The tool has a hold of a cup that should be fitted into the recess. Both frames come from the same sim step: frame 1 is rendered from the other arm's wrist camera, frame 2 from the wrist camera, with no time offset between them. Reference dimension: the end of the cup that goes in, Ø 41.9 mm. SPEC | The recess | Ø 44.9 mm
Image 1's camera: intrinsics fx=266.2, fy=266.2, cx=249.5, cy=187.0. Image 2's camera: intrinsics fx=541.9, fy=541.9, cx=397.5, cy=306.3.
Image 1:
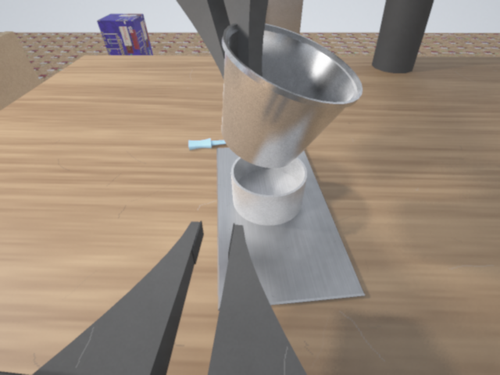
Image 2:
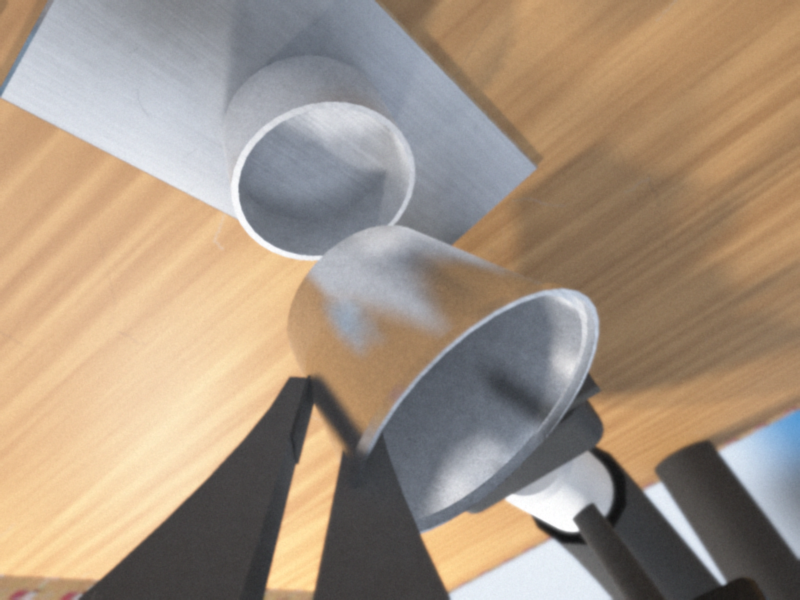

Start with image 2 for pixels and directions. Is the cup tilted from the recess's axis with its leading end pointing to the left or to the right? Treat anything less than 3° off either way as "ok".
Left
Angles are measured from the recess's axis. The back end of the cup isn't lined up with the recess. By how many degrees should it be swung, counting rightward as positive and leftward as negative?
-18.8°
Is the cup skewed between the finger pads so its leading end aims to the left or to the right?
Left
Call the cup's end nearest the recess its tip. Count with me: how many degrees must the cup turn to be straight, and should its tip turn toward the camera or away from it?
2.8 degrees, toward the camera.
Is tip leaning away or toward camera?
away
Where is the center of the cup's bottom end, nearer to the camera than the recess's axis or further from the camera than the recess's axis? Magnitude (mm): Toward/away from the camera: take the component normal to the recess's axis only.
Further, 12.4 mm
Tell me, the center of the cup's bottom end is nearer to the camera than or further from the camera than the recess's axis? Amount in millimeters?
Further, 12.4 mm
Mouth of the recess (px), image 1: (268, 170)
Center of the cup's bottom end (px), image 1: (260, 138)
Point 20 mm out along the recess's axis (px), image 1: (270, 143)
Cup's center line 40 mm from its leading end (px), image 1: (292, 65)
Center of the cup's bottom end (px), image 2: (366, 304)
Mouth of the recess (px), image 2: (327, 190)
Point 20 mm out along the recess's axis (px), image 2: (345, 239)
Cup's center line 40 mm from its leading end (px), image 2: (476, 412)
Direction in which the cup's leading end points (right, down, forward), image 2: [-0.57, -0.53, 0.62]
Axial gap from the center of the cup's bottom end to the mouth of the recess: 30.6 mm
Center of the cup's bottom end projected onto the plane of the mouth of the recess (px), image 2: (338, 225)
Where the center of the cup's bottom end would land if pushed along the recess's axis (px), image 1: (259, 181)
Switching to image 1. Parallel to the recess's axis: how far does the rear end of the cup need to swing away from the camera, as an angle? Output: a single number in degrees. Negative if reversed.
5.1
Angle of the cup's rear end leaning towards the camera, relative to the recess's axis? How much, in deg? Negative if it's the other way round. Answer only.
5.1
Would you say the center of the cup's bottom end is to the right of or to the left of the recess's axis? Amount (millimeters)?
Left, 5.4 mm
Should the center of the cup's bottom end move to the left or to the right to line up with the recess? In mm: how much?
Right, 5.4 mm
